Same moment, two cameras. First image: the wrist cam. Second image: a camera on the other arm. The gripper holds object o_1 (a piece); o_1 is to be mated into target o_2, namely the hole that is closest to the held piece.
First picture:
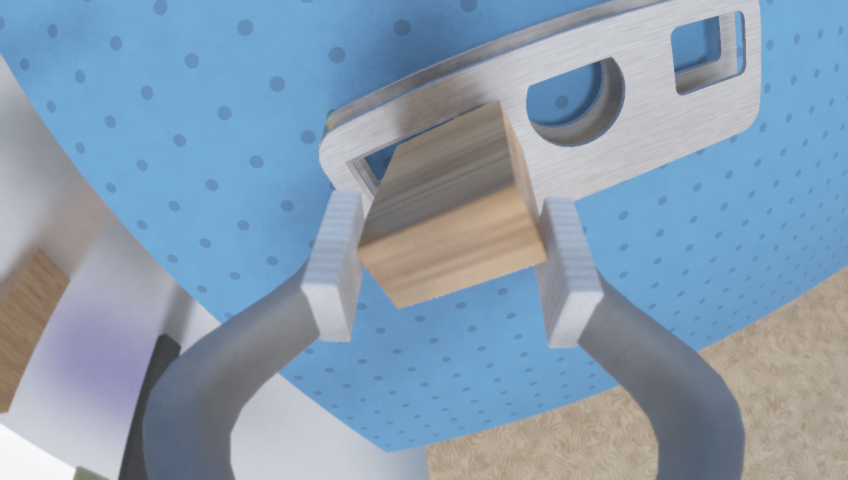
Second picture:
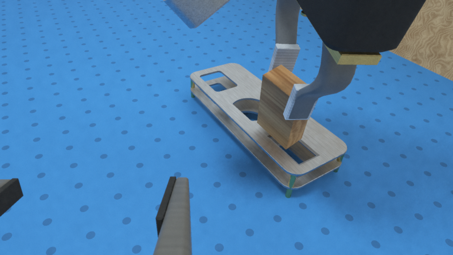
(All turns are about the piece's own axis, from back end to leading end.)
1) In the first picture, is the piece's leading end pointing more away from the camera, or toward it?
away
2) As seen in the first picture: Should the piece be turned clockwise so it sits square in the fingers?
yes
